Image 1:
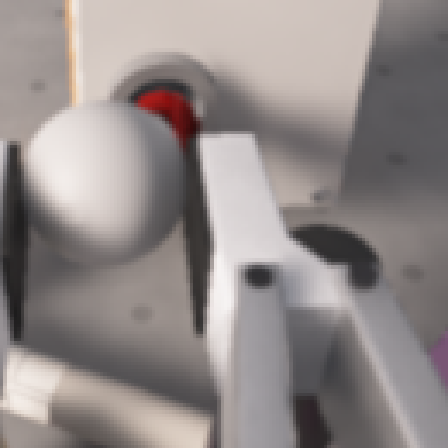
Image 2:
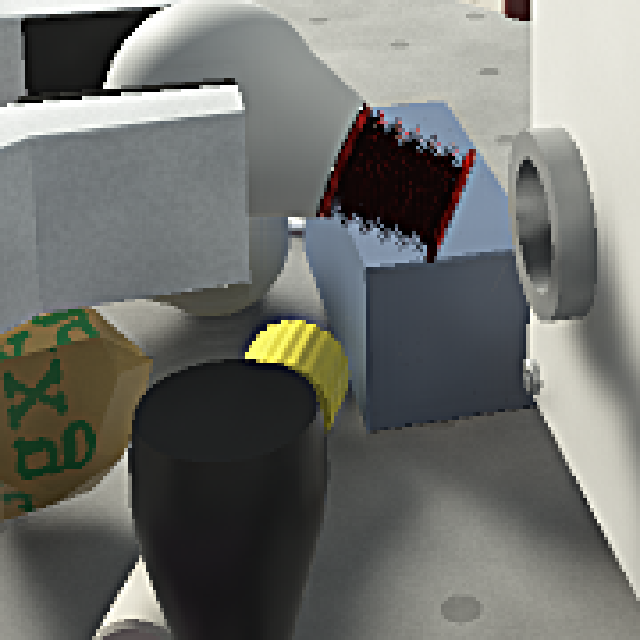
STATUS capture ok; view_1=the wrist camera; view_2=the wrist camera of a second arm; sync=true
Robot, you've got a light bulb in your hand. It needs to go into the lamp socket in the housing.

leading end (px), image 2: (456, 207)
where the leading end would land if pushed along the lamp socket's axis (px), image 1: (163, 97)
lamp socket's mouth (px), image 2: (533, 224)
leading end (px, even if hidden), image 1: (166, 127)
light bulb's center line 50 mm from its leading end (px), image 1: (73, 211)
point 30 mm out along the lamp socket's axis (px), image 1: (172, 200)
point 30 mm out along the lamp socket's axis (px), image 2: (318, 249)
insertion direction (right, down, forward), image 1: [-0.01, -0.69, 0.73]
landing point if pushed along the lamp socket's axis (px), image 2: (533, 199)
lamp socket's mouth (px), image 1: (162, 110)

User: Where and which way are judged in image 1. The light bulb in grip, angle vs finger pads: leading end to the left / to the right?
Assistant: right

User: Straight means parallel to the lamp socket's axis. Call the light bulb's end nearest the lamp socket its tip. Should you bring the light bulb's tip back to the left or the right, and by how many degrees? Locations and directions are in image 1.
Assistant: The left, 20.2°
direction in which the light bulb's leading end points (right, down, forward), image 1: [0.38, -0.35, 0.85]

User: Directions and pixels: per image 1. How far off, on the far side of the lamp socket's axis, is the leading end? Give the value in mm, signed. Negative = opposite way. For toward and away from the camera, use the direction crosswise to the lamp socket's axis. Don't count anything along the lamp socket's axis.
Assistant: -3.8

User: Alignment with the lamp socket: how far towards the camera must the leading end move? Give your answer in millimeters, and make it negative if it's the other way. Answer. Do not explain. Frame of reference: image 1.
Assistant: -3.8

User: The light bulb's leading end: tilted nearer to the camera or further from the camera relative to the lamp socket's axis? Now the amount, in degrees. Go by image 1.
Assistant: further, 24.0°

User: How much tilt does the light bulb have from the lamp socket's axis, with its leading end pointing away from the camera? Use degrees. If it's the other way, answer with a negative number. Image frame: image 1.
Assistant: 24.0
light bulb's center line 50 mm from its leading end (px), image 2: (123, 68)

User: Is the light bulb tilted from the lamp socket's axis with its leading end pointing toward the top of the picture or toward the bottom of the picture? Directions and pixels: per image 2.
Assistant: down
